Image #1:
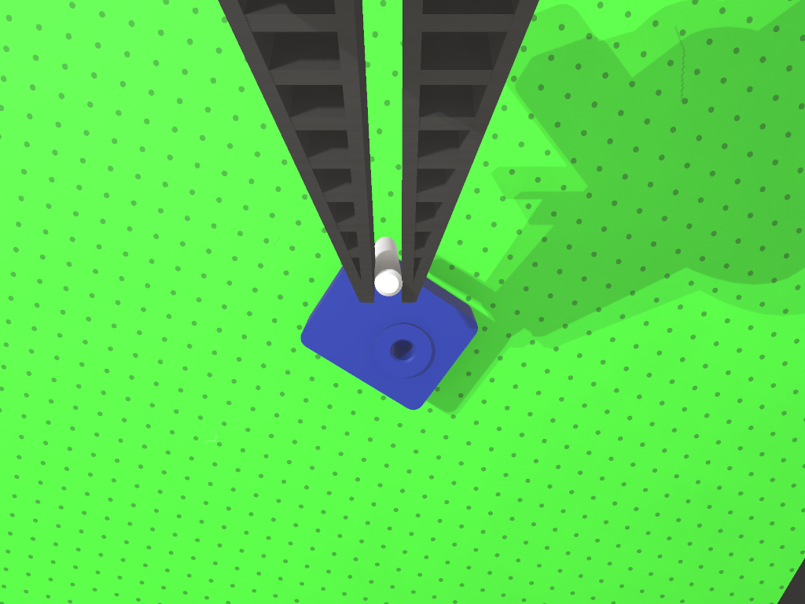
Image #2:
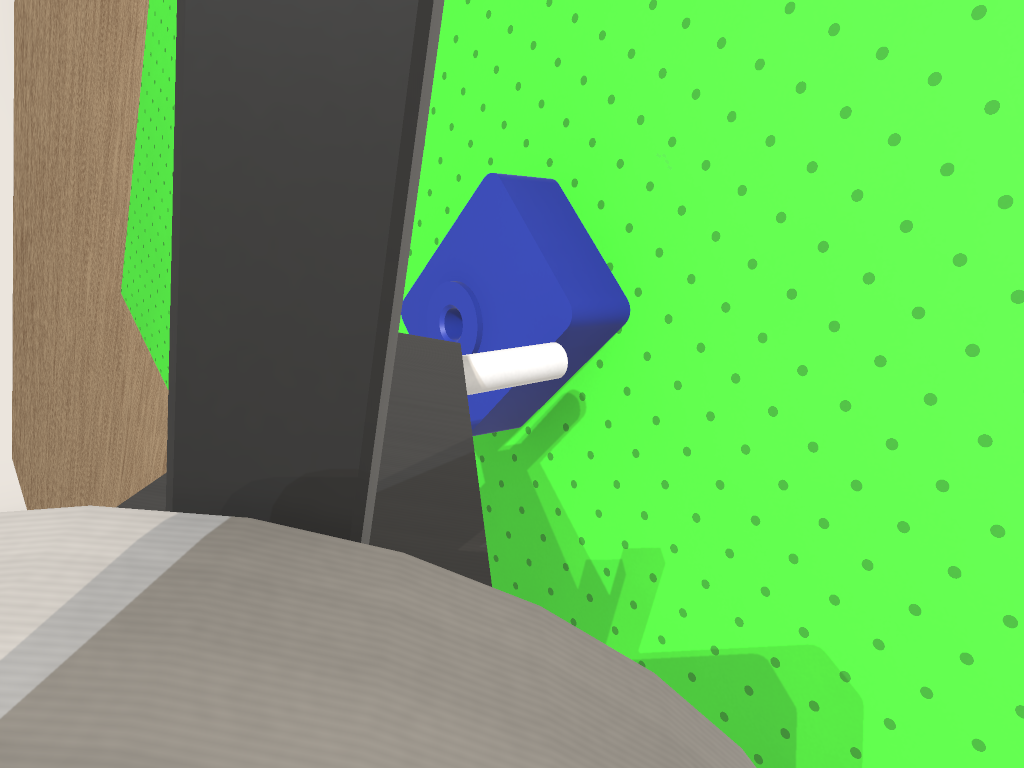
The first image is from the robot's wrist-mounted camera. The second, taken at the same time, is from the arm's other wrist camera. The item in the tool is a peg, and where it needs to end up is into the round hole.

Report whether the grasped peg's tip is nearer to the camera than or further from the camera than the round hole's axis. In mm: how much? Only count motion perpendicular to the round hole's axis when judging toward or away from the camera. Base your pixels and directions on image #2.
43 mm nearer
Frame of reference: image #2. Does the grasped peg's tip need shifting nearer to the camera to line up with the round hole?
no
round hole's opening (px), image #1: (403,351)
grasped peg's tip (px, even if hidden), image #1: (385,246)
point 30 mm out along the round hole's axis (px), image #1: (403,381)
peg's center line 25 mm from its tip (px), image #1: (386,261)
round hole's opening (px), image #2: (450,324)
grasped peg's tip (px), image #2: (558,359)
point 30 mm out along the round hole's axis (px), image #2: (354,330)
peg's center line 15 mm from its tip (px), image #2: (510,367)
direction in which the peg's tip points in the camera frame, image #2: [0.76, -0.14, 0.63]
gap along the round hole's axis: 1 mm
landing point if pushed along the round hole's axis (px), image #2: (563,359)
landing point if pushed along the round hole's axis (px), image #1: (385,246)
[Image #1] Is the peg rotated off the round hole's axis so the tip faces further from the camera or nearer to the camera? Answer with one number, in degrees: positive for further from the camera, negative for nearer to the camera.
0
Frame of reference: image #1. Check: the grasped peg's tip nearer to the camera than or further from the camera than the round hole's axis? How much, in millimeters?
44 mm nearer
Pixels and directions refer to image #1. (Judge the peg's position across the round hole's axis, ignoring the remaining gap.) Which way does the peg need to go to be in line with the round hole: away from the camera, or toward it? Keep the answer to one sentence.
It needs to go away from the camera.
